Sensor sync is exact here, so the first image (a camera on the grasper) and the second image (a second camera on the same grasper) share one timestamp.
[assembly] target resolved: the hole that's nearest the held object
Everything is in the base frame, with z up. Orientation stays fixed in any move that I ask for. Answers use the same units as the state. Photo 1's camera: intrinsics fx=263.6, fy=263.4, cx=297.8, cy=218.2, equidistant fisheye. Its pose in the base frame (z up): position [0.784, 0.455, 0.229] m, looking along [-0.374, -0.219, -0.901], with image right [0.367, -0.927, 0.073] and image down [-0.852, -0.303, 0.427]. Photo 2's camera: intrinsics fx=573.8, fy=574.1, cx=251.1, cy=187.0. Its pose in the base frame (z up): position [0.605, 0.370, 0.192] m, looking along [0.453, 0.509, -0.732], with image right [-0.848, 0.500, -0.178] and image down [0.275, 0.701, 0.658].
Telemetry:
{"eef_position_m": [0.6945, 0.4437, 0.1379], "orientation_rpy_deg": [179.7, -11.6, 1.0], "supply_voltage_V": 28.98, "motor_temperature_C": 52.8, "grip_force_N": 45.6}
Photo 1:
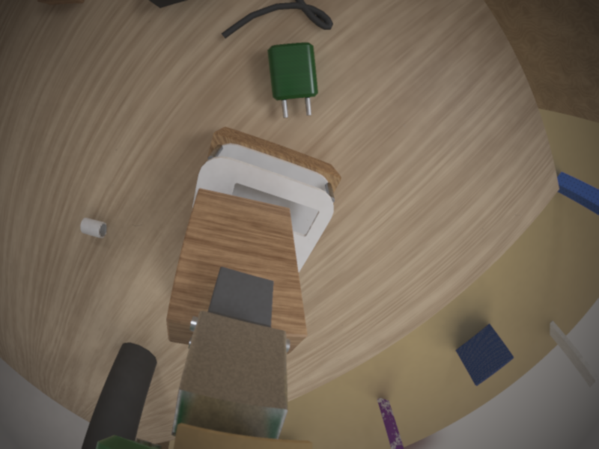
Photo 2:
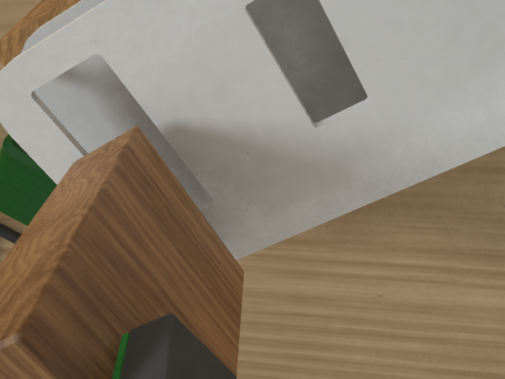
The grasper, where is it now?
[0.6945, 0.4437, 0.1379]
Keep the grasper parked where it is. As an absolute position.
[0.6945, 0.4437, 0.1379]
